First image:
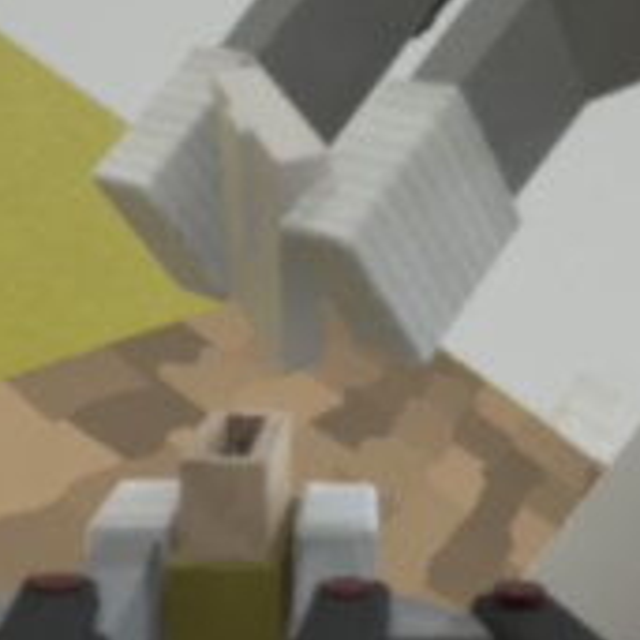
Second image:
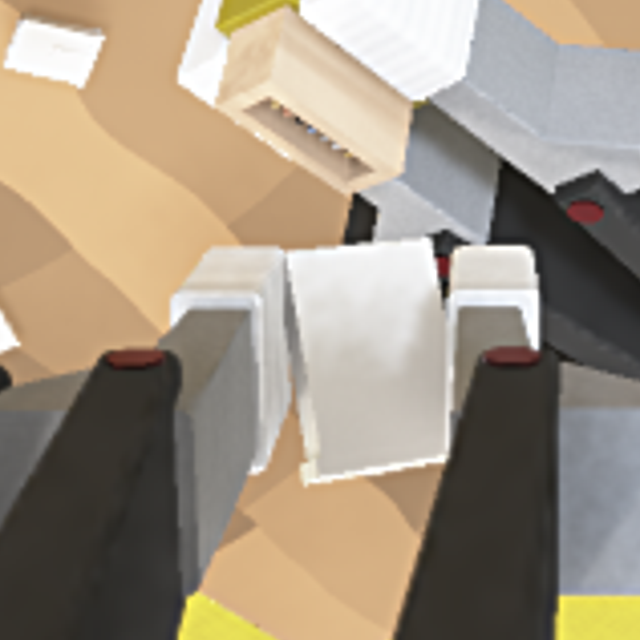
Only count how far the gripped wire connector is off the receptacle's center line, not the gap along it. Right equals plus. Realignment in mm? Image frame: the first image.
-3.9 mm

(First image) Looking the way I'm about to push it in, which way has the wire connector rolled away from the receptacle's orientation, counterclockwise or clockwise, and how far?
Counterclockwise, 27°.

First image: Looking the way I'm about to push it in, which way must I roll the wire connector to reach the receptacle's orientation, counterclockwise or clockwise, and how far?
Clockwise, 27°.

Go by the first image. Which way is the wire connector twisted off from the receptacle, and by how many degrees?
Counterclockwise, 27°

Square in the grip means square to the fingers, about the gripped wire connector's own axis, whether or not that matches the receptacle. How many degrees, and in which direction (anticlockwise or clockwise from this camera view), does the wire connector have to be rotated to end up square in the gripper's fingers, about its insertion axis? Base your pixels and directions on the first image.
25°, anticlockwise

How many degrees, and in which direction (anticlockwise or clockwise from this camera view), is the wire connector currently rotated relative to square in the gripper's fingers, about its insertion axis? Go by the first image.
25°, clockwise

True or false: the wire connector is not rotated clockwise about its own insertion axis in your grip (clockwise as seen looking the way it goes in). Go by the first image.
False

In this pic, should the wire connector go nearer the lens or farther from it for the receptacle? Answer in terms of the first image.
Farther

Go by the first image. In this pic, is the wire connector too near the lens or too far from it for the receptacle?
Too near

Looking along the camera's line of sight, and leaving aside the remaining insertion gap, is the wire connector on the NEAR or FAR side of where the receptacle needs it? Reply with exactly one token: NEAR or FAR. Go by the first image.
NEAR

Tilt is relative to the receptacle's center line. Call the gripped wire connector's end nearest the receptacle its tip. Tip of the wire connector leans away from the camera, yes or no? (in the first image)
Yes

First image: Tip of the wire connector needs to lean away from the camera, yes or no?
No
